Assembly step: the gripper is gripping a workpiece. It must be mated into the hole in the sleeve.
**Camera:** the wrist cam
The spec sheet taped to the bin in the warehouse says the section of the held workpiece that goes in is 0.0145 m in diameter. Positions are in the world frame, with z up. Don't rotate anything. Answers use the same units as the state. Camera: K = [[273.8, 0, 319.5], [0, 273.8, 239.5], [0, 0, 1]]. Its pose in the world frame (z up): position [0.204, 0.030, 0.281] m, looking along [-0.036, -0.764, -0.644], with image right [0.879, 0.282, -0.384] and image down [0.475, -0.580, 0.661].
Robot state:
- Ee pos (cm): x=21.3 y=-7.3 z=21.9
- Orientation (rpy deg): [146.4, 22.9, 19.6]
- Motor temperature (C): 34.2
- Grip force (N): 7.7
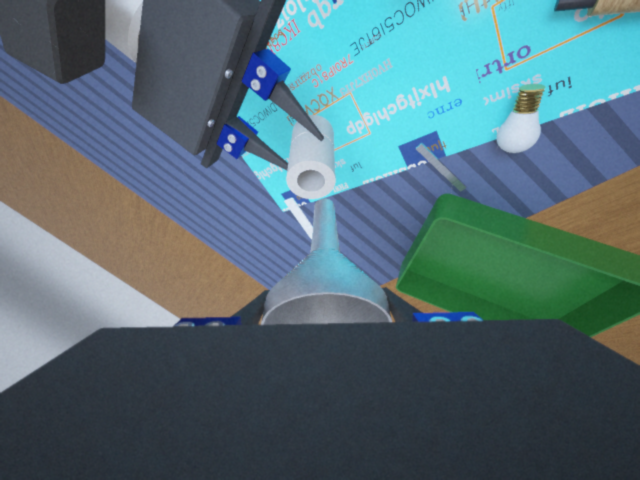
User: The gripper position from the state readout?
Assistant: x=21.3 y=-7.3 z=21.9
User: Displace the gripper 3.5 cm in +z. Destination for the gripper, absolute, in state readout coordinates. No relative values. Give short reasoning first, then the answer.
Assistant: Now at x=21.3 y=-7.3 z=21.9
Move by x=0.0 y=0.0 z=3.5
x: 21.3 + 0.0 = 21.3
y: -7.3 + 0.0 = -7.3
z: 21.9 + 3.5 = 25.4
=> x=21.3 y=-7.3 z=25.4
